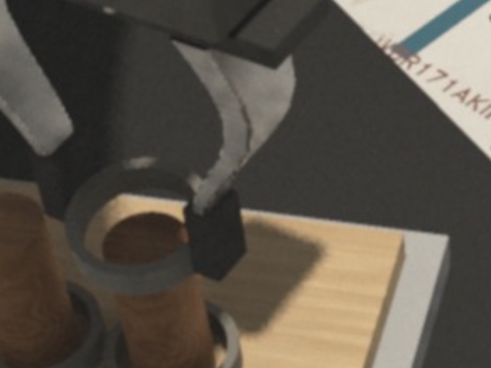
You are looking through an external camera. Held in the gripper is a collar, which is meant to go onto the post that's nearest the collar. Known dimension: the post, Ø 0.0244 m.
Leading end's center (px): (144, 236)
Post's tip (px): (146, 243)
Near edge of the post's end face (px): (153, 274)
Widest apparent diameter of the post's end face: 89 px
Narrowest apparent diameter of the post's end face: 63 px
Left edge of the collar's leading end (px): (73, 254)
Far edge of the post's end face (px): (138, 212)
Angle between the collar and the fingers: 9°
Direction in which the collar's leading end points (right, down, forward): [0.06, 0.54, 0.84]
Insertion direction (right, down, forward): [0.04, 0.62, 0.78]
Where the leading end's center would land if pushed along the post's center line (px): (146, 242)
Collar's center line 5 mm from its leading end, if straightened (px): (141, 223)
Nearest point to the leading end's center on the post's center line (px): (144, 237)

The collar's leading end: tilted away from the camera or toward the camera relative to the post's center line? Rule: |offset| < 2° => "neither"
Away

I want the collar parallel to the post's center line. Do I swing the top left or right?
Right
